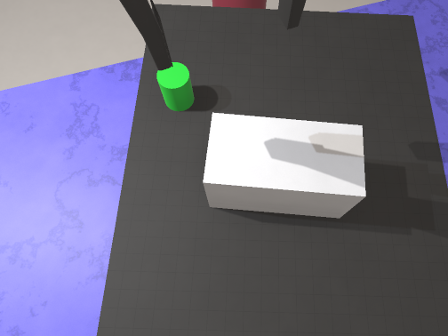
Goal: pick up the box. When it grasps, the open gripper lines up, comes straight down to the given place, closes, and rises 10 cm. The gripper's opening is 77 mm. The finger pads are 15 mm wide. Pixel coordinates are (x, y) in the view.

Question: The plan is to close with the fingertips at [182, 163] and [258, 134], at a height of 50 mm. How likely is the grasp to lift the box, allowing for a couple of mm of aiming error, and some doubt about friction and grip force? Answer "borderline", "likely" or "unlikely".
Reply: unlikely
